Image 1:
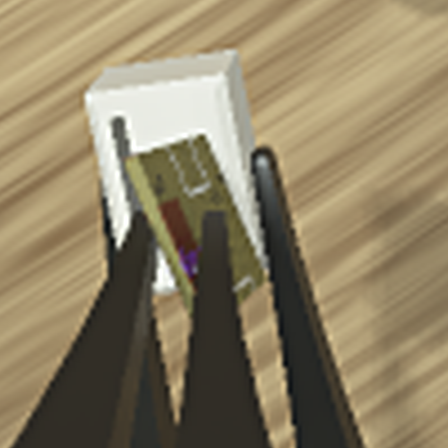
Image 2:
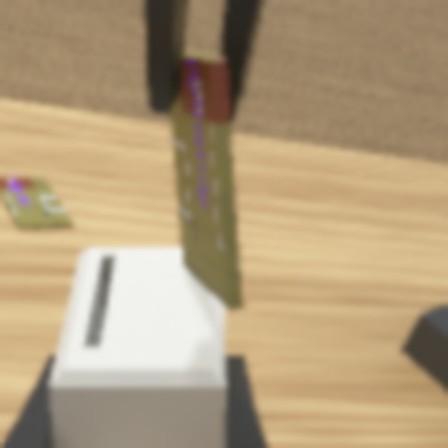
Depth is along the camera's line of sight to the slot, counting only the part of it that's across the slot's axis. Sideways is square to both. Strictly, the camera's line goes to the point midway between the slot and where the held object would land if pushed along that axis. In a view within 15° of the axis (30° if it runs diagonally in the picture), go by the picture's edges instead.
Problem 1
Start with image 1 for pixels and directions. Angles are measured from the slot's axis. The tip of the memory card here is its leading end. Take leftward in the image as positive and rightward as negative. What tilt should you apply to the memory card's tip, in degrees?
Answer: 12°
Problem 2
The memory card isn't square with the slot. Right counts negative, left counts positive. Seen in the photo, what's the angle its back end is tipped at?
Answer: 12°
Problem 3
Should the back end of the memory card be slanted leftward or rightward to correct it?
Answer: It should be slanted rightward.
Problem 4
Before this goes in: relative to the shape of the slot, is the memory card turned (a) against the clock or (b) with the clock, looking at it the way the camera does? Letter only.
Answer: a
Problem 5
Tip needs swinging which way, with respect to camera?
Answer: Toward the camera.
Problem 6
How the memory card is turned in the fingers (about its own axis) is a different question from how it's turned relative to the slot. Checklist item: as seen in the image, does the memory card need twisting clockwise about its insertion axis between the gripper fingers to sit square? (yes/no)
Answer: Yes
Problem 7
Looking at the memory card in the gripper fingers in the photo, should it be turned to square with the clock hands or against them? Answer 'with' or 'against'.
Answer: with
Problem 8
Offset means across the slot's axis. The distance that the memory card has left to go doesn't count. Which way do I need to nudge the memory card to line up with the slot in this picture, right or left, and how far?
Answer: Left, 15 mm
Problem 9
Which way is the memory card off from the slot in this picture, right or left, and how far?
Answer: Right, 15 mm
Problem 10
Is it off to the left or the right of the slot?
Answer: right
